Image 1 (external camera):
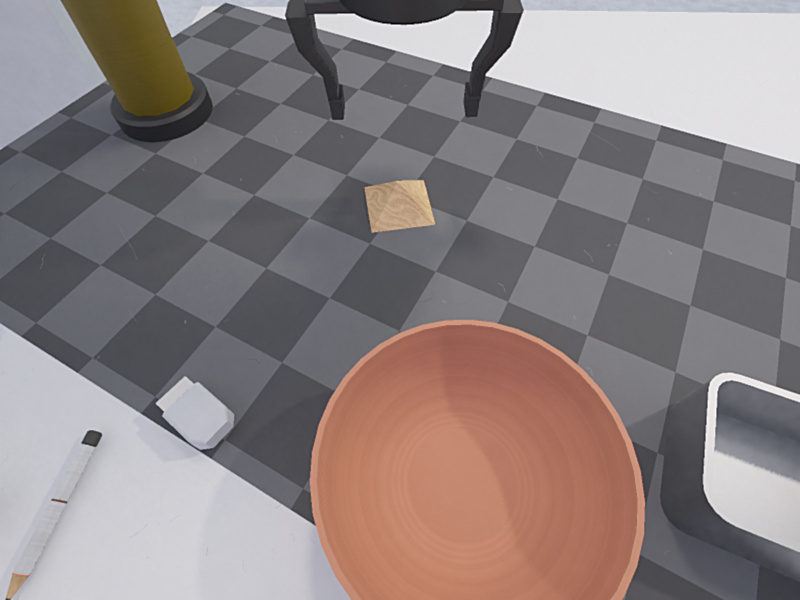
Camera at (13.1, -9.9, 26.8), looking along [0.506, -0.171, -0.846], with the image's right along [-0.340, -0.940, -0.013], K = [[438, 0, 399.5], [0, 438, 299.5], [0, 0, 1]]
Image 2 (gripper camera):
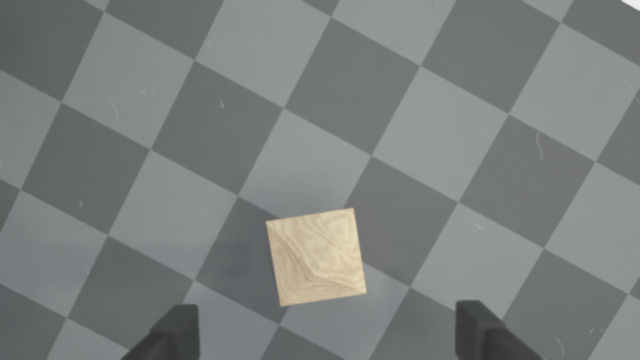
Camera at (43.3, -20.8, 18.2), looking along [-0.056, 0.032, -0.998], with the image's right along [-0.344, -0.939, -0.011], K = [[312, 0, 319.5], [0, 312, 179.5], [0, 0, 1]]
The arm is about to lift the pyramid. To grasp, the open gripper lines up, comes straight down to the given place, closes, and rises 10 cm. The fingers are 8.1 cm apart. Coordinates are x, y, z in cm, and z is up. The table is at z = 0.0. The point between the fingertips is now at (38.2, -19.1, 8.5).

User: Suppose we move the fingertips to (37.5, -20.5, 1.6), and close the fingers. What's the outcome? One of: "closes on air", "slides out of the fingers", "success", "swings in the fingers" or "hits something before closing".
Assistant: slides out of the fingers

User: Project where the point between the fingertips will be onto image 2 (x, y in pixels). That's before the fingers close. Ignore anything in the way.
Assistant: (354, 262)

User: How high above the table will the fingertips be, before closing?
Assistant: 1.6 cm

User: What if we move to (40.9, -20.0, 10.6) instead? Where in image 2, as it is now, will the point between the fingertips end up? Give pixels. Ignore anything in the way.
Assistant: (325, 261)

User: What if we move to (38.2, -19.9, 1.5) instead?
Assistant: (340, 253)

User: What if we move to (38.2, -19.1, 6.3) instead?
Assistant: (326, 297)

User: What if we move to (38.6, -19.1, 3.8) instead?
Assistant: (322, 267)

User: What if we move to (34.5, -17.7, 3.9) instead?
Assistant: (325, 356)

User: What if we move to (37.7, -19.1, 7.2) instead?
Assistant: (331, 322)

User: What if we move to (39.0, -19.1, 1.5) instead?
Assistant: (320, 245)
